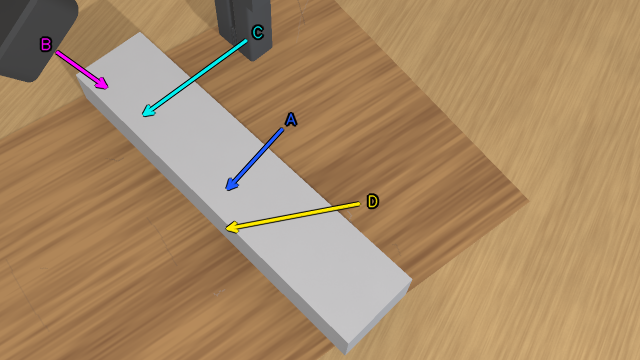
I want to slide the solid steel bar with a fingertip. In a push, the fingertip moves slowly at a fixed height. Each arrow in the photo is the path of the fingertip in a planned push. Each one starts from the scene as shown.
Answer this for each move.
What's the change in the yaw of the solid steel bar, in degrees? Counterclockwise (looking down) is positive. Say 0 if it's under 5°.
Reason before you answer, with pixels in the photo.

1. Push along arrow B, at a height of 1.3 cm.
Center of mass: (234, 180)
Path: (57, 52) to (105, 86)
The line of the push goes through the center of mass.
That leaves almost no lever to turn it.
Answer: 0

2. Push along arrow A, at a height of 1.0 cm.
Center of mass: (234, 180)
Path: (281, 129) to (228, 188)
The line of the push goes through the center of mass.
That leaves almost no lever to turn it.
Answer: 0
